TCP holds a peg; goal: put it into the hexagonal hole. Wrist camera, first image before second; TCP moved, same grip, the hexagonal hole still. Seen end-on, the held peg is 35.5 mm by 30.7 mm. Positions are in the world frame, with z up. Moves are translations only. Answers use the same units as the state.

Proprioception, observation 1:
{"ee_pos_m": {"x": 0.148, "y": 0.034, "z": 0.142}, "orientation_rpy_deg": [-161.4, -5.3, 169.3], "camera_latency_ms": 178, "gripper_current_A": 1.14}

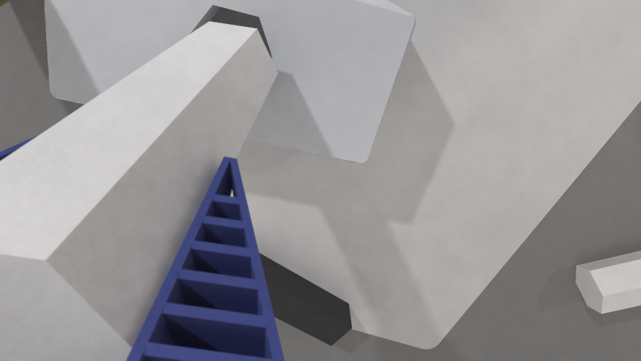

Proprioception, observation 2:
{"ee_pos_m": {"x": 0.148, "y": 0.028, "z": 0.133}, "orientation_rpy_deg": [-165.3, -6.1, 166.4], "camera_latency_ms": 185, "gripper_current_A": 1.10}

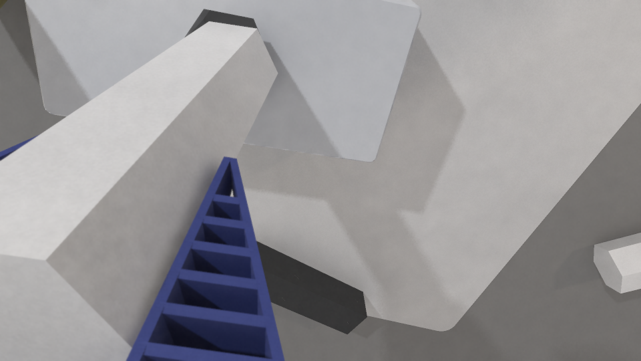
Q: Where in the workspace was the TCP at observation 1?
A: {"x": 0.148, "y": 0.034, "z": 0.142}
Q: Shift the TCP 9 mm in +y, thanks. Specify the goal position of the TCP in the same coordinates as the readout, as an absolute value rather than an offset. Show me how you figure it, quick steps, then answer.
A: Now at {"x": 0.148, "y": 0.028, "z": 0.133}
Move by {"x": 0.000, "y": 0.009, "z": 0.000}
x: 0.148 + 0.000 = 0.148
y: 0.028 + 0.009 = 0.037
z: 0.133 + 0.000 = 0.133
So: {"x": 0.148, "y": 0.037, "z": 0.133}
